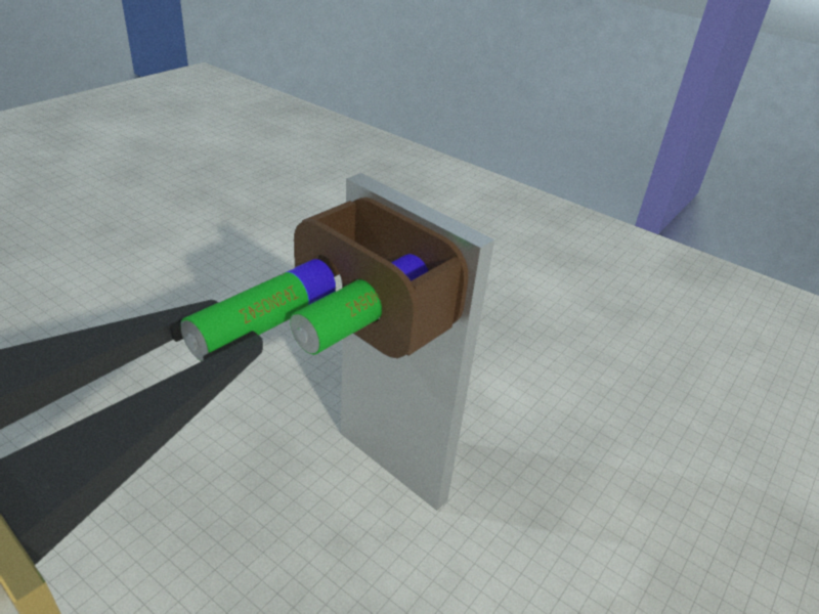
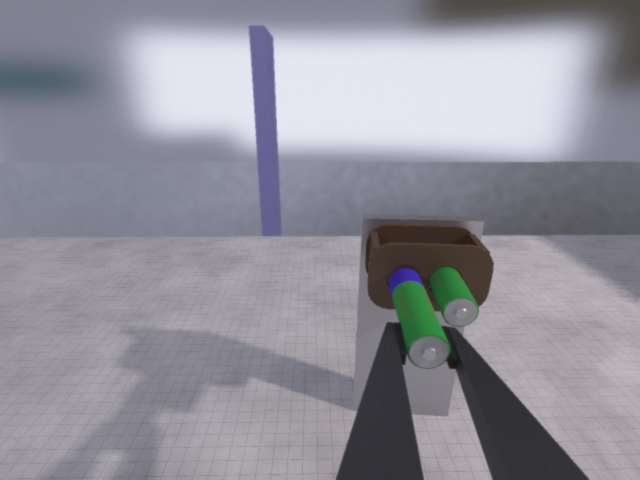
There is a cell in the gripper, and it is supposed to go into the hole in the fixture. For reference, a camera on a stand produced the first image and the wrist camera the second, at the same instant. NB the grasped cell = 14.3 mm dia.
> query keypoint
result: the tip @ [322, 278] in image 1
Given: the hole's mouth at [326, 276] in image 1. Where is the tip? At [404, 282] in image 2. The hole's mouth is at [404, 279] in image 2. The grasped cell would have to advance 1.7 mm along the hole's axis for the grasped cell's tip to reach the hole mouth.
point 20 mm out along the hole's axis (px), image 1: [279, 299]
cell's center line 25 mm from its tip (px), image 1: [263, 307]
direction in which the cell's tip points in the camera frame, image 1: [0.66, -0.40, 0.64]
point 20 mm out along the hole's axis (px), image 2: [410, 303]
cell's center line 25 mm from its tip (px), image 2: [414, 311]
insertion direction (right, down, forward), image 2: [0.07, -0.38, 0.92]
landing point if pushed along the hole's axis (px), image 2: [404, 280]
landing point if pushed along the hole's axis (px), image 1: [326, 276]
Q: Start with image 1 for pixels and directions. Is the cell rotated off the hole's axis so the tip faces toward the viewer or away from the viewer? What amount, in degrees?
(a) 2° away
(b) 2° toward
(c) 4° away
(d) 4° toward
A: a
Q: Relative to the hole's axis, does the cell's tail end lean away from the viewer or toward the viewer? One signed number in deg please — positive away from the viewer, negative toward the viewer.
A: -2
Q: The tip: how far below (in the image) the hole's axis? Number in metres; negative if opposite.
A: 0.0002
